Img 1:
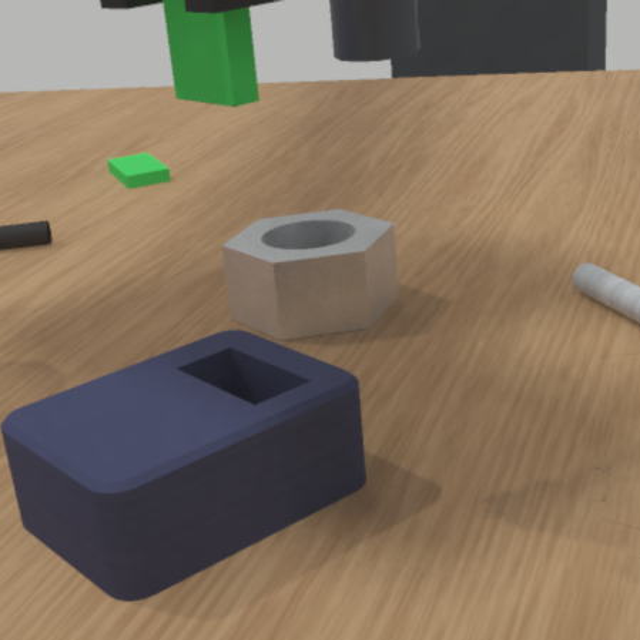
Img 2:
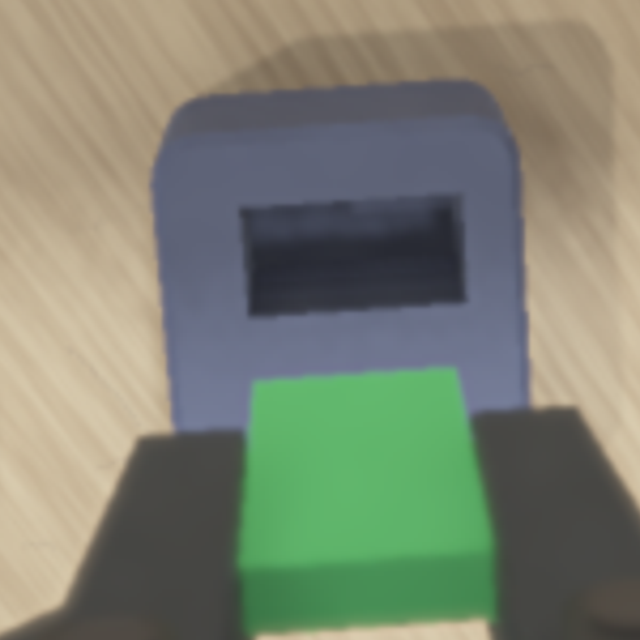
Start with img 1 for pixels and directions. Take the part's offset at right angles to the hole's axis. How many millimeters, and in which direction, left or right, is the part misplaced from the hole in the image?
1 mm, right
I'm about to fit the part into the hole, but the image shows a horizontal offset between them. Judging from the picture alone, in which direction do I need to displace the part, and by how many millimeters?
Left, 1 mm.
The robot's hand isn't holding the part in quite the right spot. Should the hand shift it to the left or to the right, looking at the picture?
It should shift it to the left.
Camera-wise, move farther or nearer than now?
Nearer
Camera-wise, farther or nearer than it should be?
Farther
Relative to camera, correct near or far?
Near
